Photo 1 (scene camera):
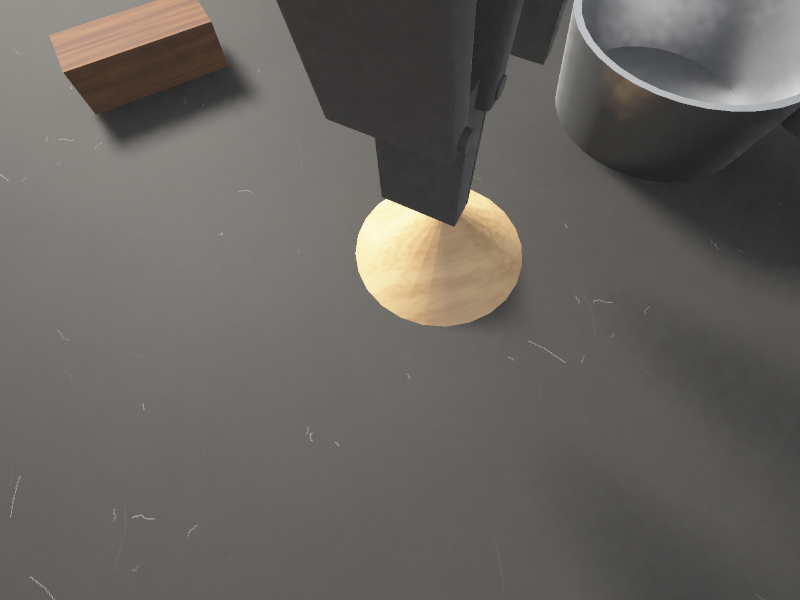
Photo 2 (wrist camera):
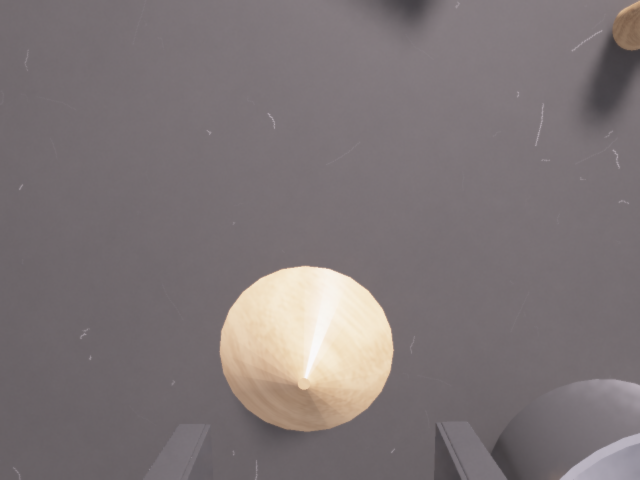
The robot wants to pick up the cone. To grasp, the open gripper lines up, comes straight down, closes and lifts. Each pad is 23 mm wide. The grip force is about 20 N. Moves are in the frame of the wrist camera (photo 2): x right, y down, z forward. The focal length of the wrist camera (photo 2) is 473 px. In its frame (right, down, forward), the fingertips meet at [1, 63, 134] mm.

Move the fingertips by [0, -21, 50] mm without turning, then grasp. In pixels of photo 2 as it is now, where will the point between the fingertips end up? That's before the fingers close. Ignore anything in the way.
[322, 346]

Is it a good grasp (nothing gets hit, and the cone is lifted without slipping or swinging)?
No

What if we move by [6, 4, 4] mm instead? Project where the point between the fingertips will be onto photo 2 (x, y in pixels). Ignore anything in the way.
[342, 467]

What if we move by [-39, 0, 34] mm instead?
[214, 415]
